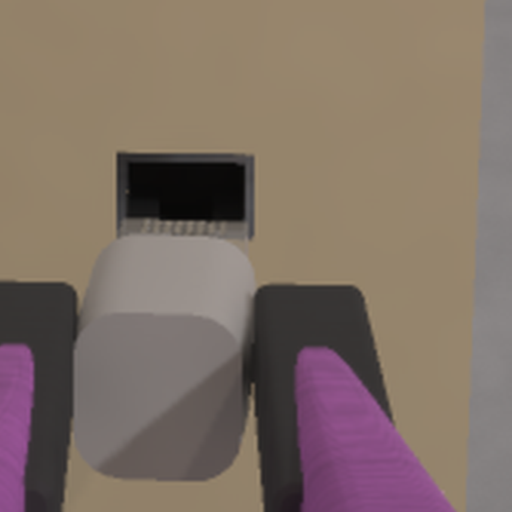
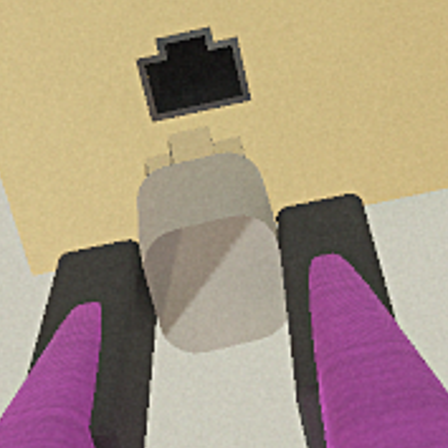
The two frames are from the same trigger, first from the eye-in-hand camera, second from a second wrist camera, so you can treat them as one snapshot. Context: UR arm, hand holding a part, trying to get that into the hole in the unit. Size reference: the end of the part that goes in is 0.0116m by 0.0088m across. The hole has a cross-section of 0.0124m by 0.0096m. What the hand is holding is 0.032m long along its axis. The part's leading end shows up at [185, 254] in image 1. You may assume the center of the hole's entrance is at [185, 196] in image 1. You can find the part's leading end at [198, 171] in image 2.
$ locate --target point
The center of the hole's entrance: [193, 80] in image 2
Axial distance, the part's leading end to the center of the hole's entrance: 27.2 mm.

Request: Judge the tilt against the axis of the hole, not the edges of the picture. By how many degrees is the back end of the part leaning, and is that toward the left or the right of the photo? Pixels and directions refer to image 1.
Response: 3°, toward the left.

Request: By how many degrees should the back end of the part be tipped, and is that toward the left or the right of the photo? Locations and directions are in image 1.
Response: 3°, toward the right.

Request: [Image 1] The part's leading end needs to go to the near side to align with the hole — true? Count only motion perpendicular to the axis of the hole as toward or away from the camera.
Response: no

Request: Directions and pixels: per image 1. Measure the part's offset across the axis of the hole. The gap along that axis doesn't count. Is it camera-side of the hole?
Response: Yes.
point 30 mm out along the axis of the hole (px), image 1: [183, 301]
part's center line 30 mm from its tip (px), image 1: [159, 385]
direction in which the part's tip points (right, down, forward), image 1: [0.08, -0.19, 0.98]
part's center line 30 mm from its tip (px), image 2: [216, 275]
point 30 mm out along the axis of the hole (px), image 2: [192, 153]
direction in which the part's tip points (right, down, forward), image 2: [-0.07, -0.43, 0.90]
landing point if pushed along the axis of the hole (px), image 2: [198, 103]
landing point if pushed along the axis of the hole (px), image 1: [187, 164]

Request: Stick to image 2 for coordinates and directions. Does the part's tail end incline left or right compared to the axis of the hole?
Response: right

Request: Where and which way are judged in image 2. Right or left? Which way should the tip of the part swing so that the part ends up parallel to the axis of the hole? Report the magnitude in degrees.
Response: right, 3 degrees
